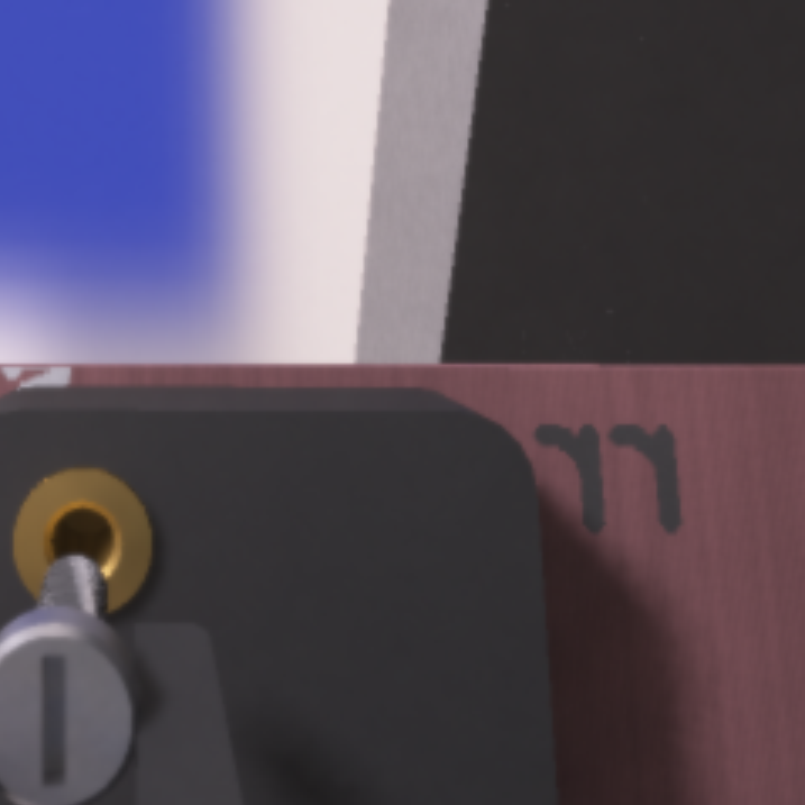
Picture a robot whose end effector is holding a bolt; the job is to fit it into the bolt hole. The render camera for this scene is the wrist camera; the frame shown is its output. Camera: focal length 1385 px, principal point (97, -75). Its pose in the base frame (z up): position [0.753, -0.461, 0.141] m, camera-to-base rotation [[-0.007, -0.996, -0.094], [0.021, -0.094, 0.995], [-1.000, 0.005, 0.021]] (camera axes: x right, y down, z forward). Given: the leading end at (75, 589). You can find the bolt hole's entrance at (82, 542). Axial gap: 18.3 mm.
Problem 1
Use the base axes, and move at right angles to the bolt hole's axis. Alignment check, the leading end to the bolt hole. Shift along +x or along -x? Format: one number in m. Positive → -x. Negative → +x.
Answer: -0.0001
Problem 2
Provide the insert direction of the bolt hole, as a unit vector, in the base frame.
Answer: [-0.30, 0.95, 0.00]
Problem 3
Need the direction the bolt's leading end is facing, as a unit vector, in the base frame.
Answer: [-0.31, 0.95, 0.00]
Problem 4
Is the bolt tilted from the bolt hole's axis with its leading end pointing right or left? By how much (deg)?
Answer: 0°
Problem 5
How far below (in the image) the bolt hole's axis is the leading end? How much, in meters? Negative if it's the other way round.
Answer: 0.0001
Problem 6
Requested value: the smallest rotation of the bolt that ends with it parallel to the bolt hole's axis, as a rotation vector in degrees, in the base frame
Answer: [0, 0, 0]
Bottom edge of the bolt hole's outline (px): (82, 577)
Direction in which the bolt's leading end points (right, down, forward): [0.02, 0.22, 0.98]
